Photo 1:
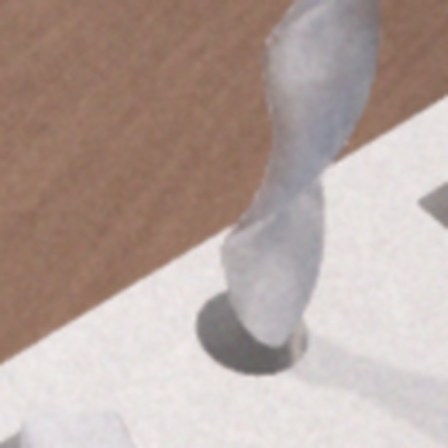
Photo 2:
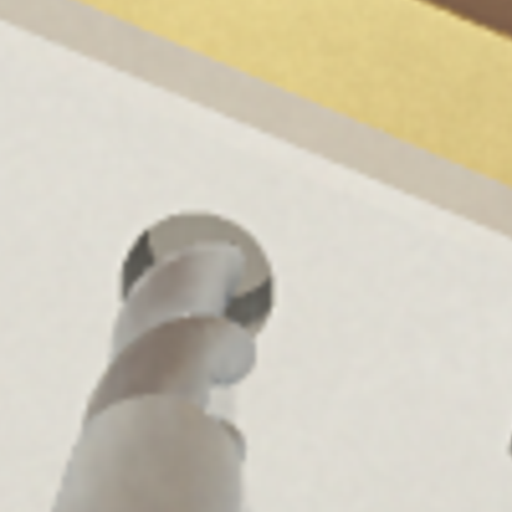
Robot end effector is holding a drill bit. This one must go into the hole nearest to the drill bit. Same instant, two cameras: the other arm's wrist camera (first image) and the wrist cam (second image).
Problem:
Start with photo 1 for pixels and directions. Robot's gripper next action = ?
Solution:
It's lined up and straight, so guide it straight in.
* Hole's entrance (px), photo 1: [252, 331]
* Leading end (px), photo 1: [257, 310]
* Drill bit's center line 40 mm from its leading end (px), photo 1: [314, 80]
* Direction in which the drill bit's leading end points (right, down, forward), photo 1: [-0.02, 0.64, 0.77]
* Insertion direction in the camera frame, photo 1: [-0.02, 0.62, 0.79]
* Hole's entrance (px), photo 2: [197, 288]
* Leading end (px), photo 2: [195, 297]
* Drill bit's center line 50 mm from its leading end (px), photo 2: [166, 429]
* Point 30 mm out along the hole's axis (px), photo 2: [170, 362]
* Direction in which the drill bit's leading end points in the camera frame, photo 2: [-0.03, -0.26, 0.97]
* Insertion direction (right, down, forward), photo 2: [0.00, -0.27, 0.96]
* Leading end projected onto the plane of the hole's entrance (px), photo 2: [198, 288]
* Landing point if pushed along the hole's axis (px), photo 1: [252, 330]
